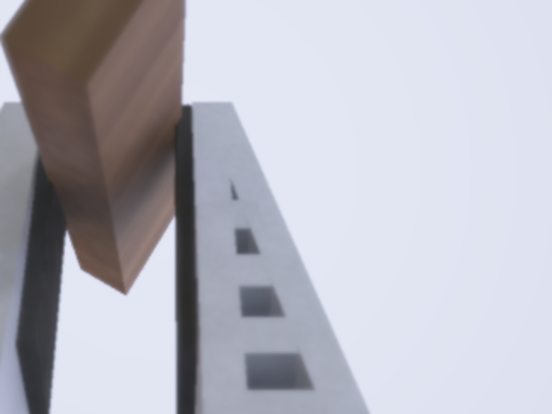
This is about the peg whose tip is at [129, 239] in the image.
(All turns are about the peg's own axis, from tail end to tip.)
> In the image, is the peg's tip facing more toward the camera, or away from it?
away
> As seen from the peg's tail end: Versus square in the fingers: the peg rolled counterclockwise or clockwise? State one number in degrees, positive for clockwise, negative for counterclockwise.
30
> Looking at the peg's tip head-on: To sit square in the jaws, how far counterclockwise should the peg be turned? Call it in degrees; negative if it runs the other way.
-30
